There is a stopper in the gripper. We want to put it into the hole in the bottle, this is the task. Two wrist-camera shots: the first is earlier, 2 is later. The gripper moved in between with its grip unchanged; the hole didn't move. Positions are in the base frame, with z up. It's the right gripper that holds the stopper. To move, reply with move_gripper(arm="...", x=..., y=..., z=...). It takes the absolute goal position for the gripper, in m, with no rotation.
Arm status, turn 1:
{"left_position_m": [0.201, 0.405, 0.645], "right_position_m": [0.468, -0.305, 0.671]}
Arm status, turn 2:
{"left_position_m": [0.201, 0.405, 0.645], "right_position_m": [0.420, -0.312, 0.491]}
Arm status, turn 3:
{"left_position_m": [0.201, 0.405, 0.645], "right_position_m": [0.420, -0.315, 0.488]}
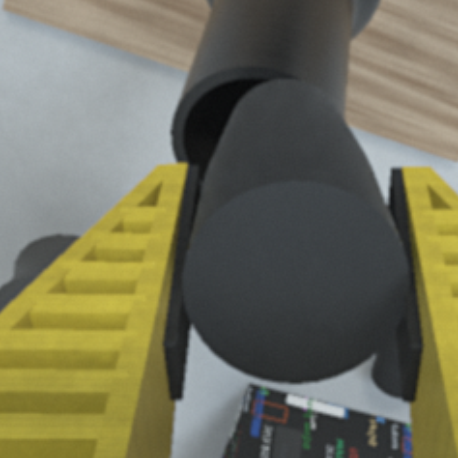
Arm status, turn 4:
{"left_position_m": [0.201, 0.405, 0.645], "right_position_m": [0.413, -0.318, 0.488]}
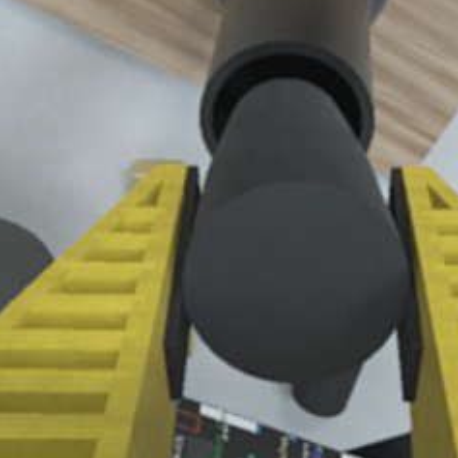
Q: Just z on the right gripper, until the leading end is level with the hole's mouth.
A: move_gripper(arm="right", x=0.413, y=-0.318, z=0.486)
